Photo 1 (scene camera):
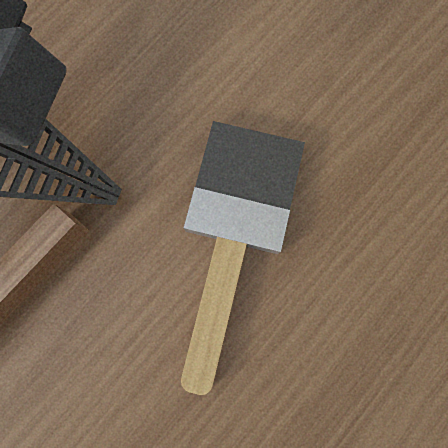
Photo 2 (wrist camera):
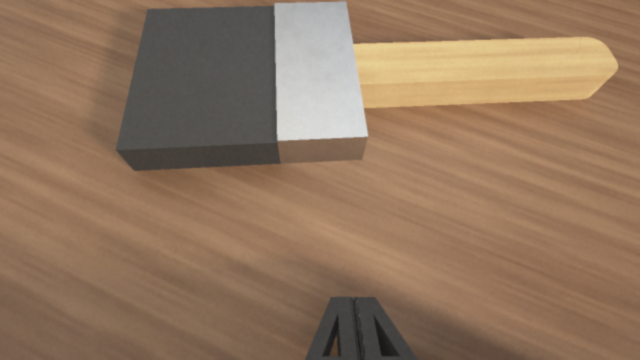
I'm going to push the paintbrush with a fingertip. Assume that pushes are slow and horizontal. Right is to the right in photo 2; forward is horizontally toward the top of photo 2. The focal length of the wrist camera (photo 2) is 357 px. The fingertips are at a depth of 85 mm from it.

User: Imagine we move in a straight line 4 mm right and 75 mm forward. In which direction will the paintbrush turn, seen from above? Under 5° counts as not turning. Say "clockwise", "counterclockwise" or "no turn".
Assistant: counterclockwise
